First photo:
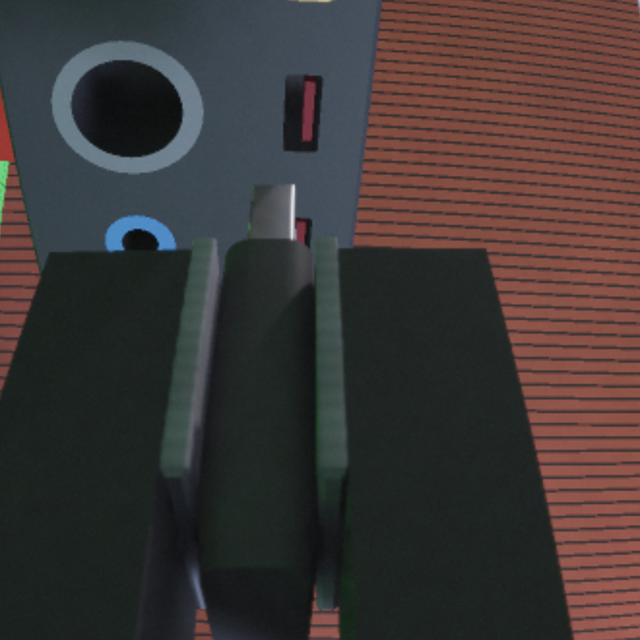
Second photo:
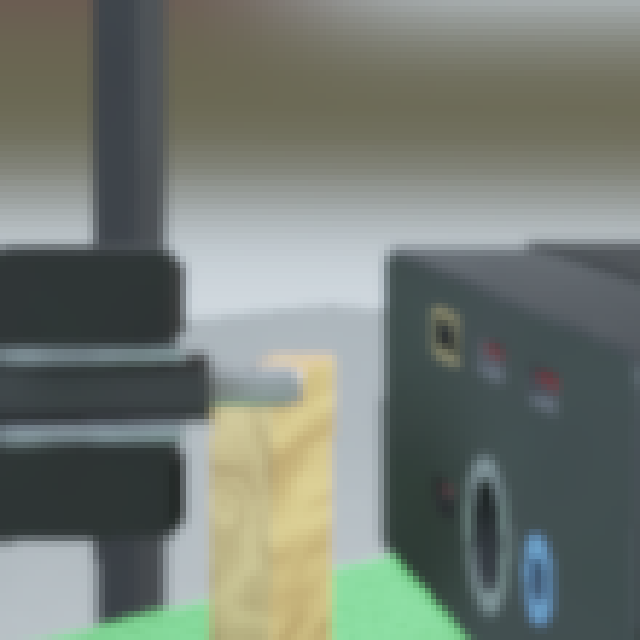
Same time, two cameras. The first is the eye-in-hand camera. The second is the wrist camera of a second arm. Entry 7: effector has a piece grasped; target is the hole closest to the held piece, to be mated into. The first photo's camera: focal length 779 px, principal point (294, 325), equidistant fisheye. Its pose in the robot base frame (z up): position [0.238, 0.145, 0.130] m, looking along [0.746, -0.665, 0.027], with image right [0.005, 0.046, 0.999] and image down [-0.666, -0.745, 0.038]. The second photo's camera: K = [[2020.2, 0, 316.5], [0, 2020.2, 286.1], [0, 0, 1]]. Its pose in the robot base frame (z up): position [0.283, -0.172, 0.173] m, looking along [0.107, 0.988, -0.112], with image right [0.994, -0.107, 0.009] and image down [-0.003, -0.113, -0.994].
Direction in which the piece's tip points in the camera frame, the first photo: [0.01, -0.67, 0.74]
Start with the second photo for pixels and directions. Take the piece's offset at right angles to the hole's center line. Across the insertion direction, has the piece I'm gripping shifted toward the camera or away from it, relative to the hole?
It has shifted away from the camera.
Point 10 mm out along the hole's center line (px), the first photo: (302, 154)
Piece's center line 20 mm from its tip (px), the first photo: (268, 357)
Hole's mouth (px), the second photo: (490, 359)
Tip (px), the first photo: (274, 229)
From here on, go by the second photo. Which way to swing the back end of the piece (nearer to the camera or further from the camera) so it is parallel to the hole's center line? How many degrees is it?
4° nearer
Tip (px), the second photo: (297, 384)
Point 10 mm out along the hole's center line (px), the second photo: (418, 361)
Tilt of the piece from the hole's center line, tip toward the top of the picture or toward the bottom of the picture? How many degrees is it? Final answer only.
0°
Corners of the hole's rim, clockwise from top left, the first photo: (285, 74), (323, 75), (317, 152), (282, 151)
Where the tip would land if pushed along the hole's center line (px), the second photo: (487, 380)
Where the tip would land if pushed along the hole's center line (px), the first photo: (280, 108)
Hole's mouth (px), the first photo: (302, 114)
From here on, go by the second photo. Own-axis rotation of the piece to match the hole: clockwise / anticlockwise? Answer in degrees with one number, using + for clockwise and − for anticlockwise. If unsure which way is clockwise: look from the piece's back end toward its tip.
3
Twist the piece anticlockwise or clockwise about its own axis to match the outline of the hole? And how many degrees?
3° clockwise
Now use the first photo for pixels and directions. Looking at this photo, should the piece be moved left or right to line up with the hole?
It should be moved right.
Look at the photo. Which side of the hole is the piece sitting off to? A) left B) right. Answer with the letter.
A
